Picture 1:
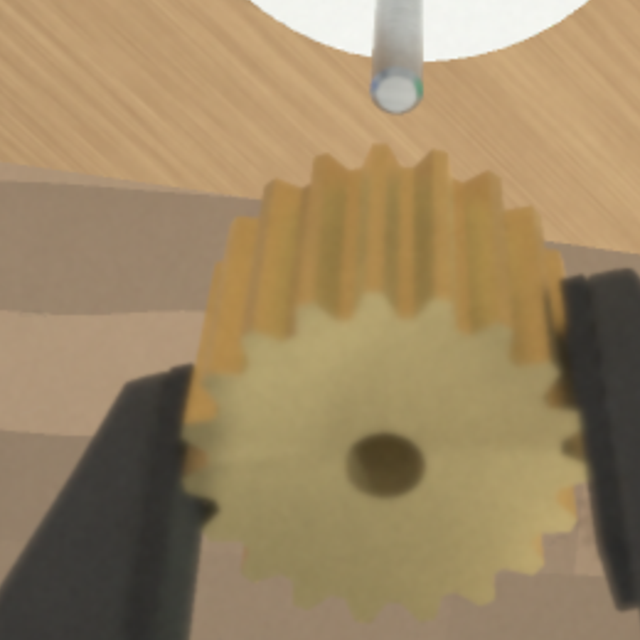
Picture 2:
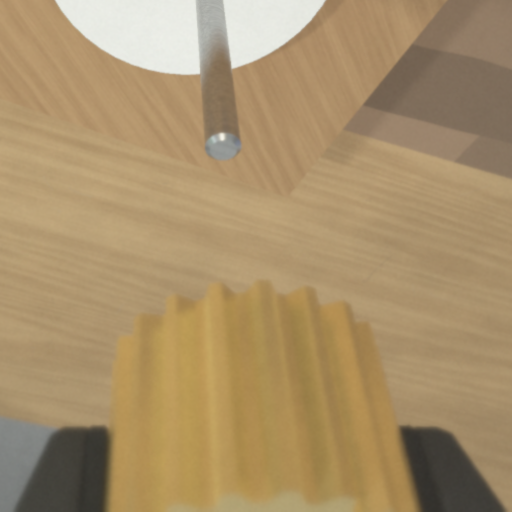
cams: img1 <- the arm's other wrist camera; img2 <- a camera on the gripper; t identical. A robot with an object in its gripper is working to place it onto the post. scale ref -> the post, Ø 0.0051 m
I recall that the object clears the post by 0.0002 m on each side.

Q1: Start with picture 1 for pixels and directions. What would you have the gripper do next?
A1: It's lined up and straight, so slide it straight on.
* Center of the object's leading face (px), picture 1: [389, 299]
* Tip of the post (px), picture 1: [396, 94]
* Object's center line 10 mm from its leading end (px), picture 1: [387, 381]
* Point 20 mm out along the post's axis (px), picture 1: [393, 206]
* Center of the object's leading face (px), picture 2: [244, 362]
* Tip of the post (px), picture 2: [223, 150]
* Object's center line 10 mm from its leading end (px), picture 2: [253, 457]
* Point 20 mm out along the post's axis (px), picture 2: [234, 262]
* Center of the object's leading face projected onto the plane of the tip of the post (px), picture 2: [224, 150]
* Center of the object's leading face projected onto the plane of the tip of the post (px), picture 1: [395, 94]

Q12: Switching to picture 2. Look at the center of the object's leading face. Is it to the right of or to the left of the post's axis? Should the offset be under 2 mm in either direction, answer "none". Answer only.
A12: none

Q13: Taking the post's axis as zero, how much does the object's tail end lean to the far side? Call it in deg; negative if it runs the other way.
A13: -0.1
